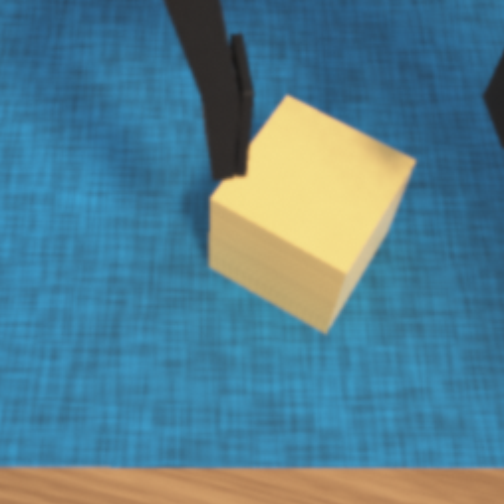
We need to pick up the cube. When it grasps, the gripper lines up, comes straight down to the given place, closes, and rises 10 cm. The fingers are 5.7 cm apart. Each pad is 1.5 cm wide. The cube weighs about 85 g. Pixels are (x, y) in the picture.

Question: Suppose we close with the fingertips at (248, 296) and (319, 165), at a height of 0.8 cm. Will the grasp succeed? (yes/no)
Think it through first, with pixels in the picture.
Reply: Way in: clear.
The fingers overlap it by 3.7 cm from their tips.
Width at the pads: 4.6 cm
Once gripped, the pads press on it about 5° from head-on.
Weight: about 85 g
Center of mass: (306, 216), 0.7 cm horizontally from the middle of where it's gripped
The pads can hold that.
Answer: yes
